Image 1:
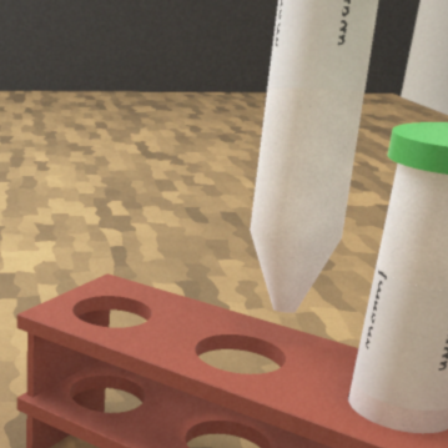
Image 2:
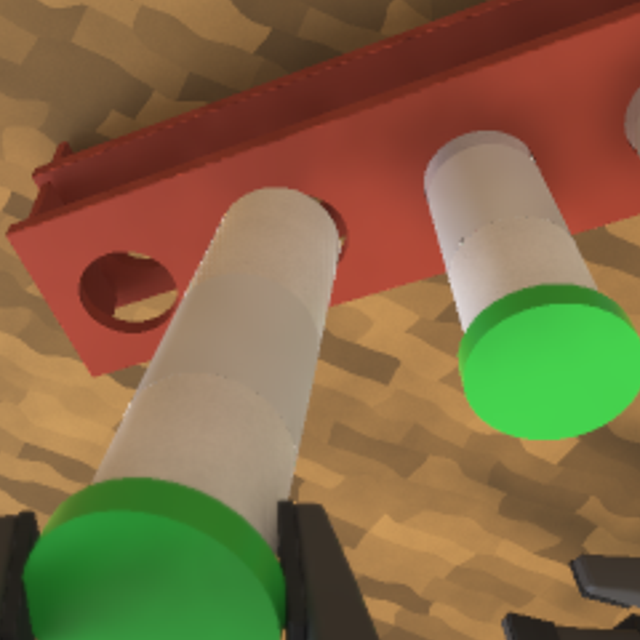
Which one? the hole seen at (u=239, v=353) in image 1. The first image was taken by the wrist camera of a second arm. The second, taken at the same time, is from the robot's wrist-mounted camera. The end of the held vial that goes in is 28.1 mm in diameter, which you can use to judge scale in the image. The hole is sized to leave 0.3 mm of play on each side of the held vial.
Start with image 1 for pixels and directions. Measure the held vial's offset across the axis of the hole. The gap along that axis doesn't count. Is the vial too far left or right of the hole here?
right
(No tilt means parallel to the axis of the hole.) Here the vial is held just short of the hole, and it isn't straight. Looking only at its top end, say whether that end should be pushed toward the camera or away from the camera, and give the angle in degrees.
Toward the camera, 11.6°
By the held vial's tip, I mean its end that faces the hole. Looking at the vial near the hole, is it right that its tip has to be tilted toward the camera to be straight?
No
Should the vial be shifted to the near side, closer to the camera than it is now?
Yes
